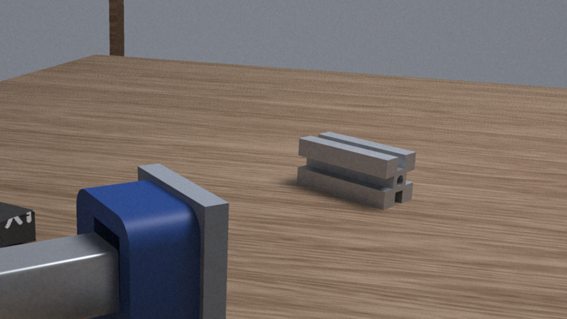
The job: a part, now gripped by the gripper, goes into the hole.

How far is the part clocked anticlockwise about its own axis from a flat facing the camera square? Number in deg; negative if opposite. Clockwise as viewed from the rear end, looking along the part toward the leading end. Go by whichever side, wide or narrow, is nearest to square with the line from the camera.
-24
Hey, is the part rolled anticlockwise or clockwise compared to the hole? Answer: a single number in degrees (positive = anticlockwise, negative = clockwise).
+1
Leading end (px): (106, 271)
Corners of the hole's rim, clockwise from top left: (93, 216), (119, 237), (120, 301), (95, 276)
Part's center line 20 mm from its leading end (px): (40, 284)
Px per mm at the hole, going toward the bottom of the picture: 3.3
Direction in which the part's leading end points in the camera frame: [0.83, -0.11, 0.55]
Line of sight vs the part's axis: 71°
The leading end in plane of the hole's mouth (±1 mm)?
Yes
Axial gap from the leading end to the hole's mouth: 0.1 mm
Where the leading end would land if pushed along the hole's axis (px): (106, 271)
